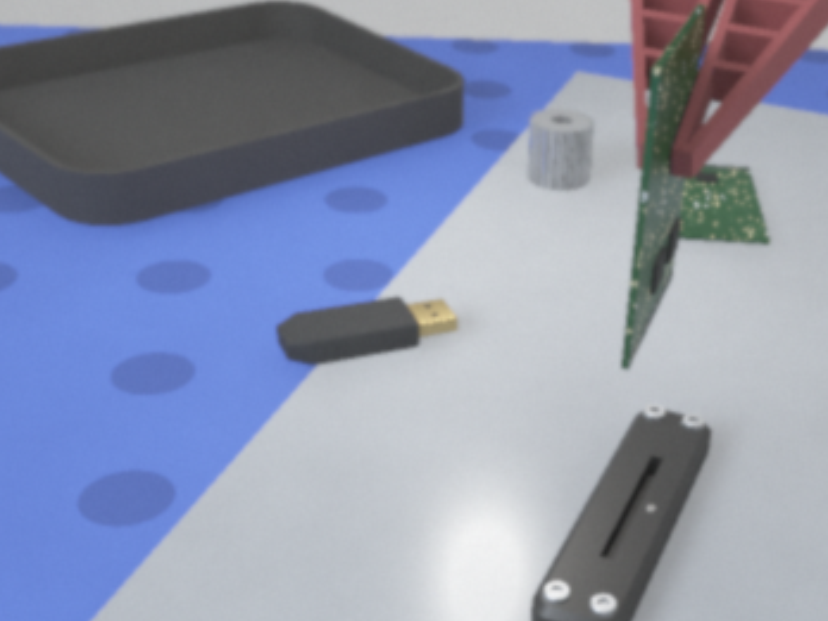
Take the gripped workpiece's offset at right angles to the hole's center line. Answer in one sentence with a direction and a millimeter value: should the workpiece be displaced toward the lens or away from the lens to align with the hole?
It should be displaced 4 mm away from the lens.

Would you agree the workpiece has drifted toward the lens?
Yes

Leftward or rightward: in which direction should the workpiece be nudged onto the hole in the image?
Rightward

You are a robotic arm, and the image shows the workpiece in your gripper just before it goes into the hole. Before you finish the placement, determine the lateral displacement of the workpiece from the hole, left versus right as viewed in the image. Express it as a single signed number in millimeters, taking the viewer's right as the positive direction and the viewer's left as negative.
-1 mm

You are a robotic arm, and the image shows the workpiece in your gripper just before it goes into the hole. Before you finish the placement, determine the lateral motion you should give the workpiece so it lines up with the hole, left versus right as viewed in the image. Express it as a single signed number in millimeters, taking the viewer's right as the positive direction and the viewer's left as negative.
+1 mm

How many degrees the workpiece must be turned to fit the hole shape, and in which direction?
3° clockwise
